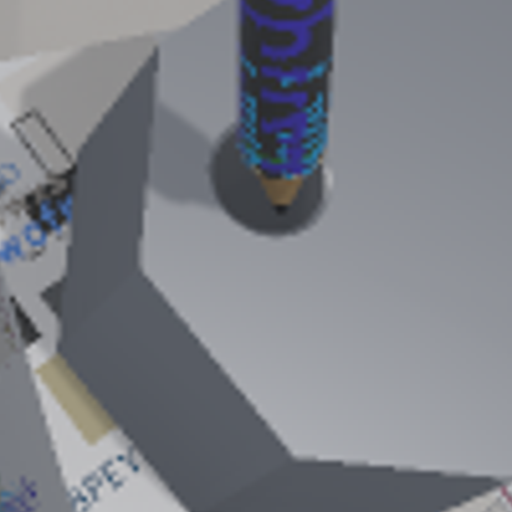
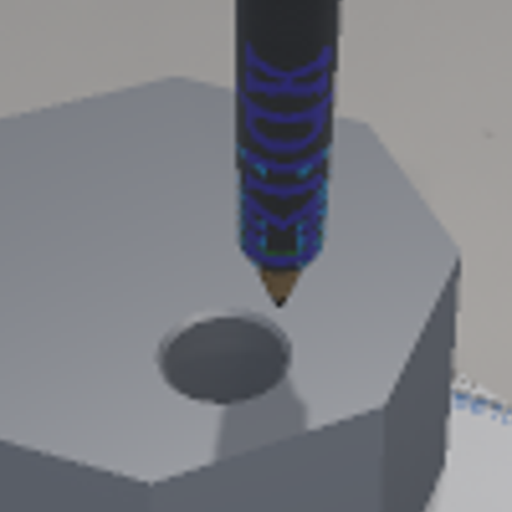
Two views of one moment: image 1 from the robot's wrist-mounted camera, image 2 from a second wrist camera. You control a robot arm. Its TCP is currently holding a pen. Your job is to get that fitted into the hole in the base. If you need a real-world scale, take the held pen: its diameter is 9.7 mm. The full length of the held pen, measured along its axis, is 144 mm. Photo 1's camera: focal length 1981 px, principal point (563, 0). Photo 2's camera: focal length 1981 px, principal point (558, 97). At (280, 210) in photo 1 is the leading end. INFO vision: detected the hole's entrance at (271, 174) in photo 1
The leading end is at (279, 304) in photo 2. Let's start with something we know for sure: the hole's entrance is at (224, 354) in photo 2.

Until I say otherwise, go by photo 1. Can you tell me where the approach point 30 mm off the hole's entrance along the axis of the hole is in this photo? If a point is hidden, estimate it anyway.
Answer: (360, 89)

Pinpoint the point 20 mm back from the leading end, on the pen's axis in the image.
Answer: (283, 130)

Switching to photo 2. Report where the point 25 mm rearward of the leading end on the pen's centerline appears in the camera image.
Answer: (282, 202)

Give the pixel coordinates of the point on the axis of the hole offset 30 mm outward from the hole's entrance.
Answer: (220, 162)

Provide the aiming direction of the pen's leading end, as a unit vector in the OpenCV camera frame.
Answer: [-0.13, 0.53, 0.84]

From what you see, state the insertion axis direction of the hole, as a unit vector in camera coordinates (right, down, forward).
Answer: [-0.08, 0.79, 0.61]

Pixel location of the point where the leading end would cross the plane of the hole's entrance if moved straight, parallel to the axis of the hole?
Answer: (279, 341)

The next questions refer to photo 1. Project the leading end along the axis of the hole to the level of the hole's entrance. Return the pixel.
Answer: (264, 226)

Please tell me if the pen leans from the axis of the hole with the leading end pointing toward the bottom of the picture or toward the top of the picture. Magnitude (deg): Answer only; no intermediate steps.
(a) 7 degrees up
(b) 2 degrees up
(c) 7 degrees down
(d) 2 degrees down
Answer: c

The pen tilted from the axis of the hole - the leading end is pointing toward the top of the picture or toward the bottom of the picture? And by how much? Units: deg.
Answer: down, 7 degrees

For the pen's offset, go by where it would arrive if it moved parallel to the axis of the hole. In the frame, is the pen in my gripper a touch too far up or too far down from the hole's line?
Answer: down

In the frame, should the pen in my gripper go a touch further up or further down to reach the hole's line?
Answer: up

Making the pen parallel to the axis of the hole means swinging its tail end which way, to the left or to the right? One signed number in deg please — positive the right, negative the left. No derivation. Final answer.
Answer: 19
